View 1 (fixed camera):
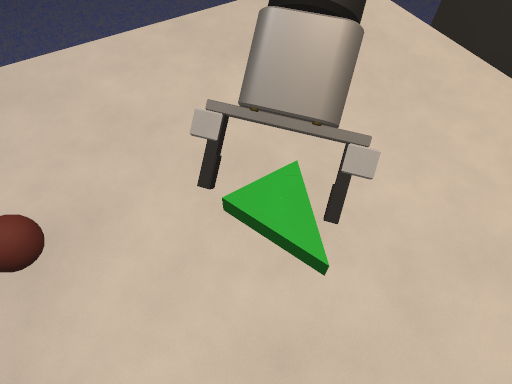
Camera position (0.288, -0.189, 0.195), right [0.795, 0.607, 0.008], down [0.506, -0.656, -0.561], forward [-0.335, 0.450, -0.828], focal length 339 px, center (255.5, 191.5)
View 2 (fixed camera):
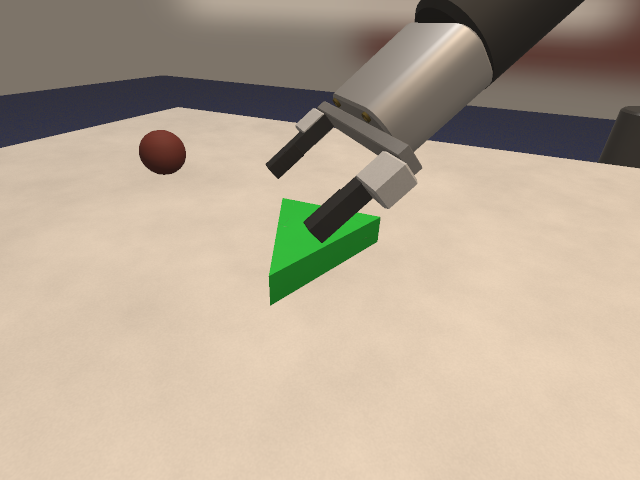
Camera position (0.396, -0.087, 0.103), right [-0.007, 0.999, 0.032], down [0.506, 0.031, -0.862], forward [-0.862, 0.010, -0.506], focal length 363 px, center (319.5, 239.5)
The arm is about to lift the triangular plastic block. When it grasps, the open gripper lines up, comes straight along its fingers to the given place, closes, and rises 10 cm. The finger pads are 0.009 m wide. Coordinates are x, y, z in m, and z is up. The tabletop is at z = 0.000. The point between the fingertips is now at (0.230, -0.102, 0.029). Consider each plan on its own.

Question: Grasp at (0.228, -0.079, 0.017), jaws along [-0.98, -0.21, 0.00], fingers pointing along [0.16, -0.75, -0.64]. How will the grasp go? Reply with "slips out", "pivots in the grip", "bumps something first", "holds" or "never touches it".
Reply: slips out

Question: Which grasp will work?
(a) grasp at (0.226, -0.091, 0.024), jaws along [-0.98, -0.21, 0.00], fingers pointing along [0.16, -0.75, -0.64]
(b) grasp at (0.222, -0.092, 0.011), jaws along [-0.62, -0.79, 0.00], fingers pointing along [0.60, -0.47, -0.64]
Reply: (b)

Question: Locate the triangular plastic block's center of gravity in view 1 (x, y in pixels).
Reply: (280, 210)
